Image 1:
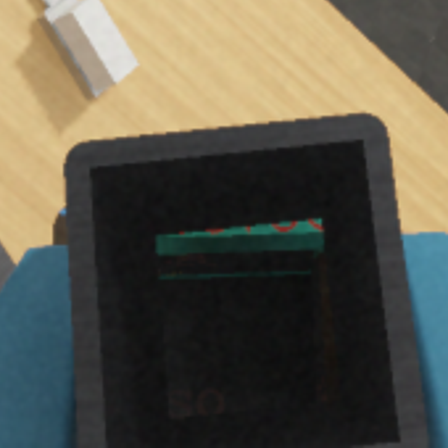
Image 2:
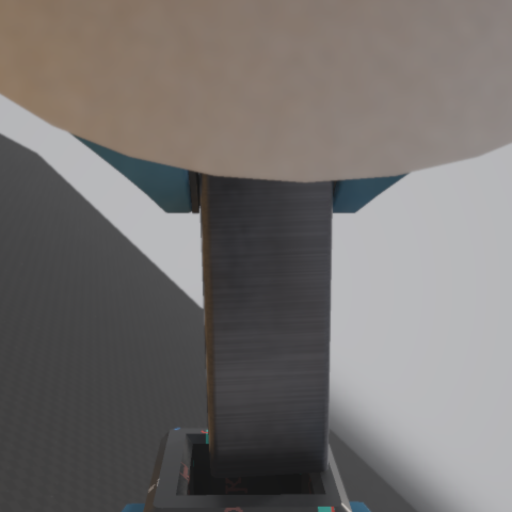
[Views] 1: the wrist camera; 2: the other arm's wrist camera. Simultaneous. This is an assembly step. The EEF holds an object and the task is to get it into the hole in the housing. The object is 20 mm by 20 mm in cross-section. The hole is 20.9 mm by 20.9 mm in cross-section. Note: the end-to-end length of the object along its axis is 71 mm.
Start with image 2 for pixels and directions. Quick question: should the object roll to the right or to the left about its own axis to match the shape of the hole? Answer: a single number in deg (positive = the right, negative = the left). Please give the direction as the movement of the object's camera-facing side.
-4

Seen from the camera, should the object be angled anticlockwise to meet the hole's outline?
No

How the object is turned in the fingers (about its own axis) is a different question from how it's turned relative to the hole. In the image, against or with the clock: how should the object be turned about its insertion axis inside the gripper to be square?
with the clock

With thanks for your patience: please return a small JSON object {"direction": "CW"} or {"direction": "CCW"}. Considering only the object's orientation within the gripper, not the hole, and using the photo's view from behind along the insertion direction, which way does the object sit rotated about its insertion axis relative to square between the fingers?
{"direction": "CCW"}

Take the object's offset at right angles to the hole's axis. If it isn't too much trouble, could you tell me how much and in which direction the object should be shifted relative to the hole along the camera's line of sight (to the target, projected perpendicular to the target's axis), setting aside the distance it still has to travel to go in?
4.1 mm toward the camera

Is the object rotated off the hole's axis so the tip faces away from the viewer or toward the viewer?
Away

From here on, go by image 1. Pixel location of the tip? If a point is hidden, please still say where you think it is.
[247, 316]

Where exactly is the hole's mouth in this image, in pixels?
[219, 362]

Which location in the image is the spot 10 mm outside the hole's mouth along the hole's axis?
[218, 355]

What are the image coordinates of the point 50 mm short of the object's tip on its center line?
[243, 307]

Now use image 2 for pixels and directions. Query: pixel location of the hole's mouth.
[248, 461]

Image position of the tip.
[264, 445]

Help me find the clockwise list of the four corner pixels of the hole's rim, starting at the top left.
[192, 436], [301, 436], [315, 489], [185, 490]

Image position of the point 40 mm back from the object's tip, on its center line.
[261, 228]

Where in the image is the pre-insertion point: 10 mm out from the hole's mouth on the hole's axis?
[248, 407]

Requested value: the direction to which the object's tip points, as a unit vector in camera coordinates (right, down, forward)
[0.02, 0.96, 0.27]

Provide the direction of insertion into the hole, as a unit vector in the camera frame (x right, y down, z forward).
[0.00, 0.98, 0.19]

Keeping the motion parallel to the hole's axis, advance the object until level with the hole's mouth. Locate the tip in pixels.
[264, 450]

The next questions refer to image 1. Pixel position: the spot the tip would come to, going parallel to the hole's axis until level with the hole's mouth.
[246, 317]

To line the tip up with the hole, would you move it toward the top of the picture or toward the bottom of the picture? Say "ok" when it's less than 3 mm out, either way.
Down

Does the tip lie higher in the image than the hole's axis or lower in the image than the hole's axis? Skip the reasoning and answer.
Higher
